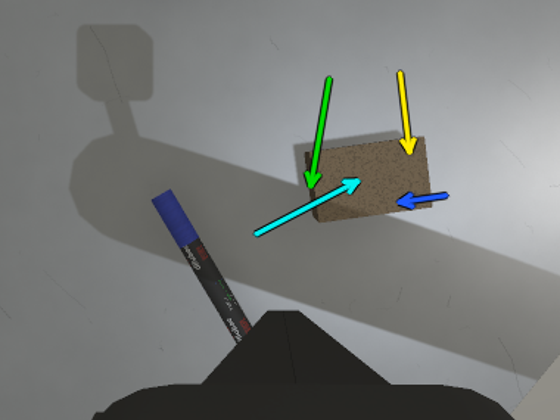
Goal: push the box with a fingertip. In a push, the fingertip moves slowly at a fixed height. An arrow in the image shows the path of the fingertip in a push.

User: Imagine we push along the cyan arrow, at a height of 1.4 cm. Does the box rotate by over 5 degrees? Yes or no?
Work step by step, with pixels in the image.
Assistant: The push goes from [256, 233] to [357, 181].
In the image, it goes mostly right.
The center of mass is at [364, 178].
The push's line passes through the center of mass.
Pushing right, through the center of mass, slides it with almost no turn.
Answer: No
